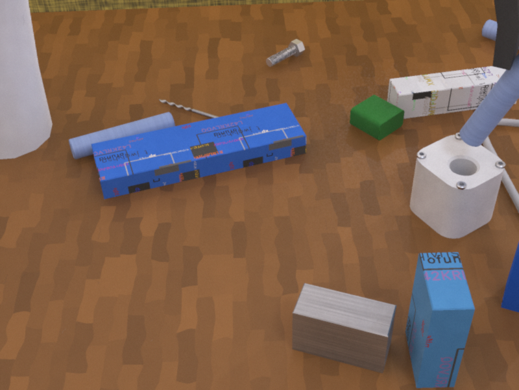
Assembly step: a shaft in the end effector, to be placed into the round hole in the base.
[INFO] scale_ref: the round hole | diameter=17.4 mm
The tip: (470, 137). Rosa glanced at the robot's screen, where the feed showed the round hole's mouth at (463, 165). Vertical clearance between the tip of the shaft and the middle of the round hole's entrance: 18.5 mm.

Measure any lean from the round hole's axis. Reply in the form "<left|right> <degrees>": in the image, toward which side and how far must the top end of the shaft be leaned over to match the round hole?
left 20.6
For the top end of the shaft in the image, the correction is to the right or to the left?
left
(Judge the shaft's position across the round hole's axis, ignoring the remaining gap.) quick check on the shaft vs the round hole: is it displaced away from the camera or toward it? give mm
away from the camera, 5 mm
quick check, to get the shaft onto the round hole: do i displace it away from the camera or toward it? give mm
toward the camera, 5 mm
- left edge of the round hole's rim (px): (449, 162)
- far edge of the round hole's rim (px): (465, 157)
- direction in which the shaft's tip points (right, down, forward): [-0.29, 0.59, 0.75]
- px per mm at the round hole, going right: 1.6
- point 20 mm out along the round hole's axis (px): (468, 140)
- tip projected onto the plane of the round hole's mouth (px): (465, 160)
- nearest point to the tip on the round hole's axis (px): (468, 142)
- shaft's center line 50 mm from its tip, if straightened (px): (484, 69)
